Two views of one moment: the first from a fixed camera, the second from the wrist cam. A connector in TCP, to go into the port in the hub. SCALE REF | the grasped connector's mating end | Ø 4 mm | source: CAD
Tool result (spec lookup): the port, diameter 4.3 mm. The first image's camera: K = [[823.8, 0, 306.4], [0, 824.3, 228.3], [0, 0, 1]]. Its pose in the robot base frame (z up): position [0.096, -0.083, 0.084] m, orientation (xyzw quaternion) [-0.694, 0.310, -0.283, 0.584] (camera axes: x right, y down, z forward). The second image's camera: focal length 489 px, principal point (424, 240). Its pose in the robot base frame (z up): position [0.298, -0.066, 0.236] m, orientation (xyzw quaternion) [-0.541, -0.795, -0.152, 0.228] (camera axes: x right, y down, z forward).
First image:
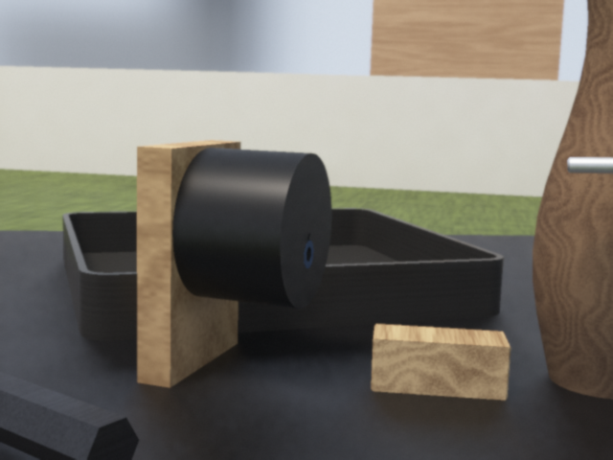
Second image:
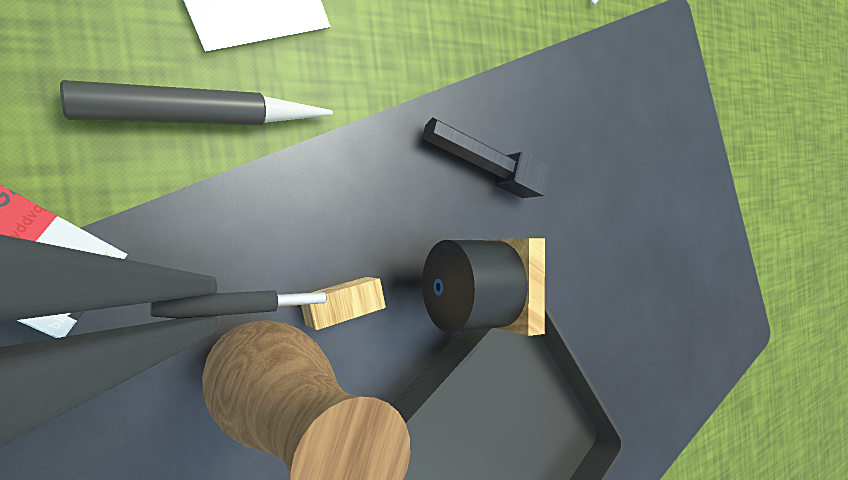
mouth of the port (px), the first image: (308, 254)
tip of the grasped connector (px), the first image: (567, 165)
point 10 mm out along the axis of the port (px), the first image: (342, 257)
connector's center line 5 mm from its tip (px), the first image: (589, 165)
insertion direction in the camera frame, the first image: [-0.94, -0.08, 0.32]
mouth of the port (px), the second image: (438, 287)
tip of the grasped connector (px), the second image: (325, 297)
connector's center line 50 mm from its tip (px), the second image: (167, 307)
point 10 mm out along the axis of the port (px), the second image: (420, 288)
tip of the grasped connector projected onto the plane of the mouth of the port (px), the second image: (475, 289)
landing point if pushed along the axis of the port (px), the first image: (310, 151)

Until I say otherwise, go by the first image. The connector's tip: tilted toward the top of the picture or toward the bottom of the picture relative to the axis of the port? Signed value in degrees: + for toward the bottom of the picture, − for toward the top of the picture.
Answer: 3

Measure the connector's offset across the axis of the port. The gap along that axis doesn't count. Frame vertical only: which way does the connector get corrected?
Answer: Toward the bottom

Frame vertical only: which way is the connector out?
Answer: Toward the top

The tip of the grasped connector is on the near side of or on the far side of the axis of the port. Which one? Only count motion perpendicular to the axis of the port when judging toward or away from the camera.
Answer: near side

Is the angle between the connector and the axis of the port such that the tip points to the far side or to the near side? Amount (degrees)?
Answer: 0 degrees
